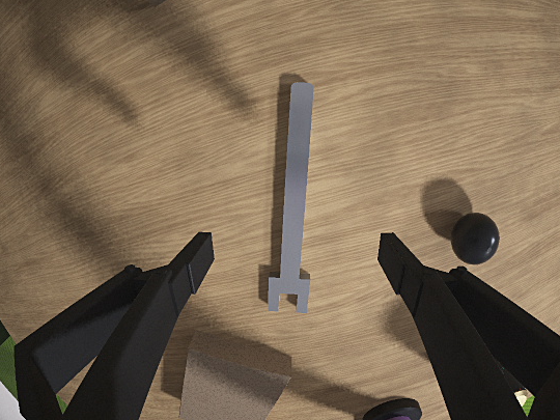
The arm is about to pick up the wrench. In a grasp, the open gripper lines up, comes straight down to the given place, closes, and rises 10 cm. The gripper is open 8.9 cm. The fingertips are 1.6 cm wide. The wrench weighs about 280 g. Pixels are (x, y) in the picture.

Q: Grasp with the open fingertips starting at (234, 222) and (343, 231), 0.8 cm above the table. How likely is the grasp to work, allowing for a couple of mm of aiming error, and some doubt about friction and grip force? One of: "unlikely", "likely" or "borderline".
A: borderline
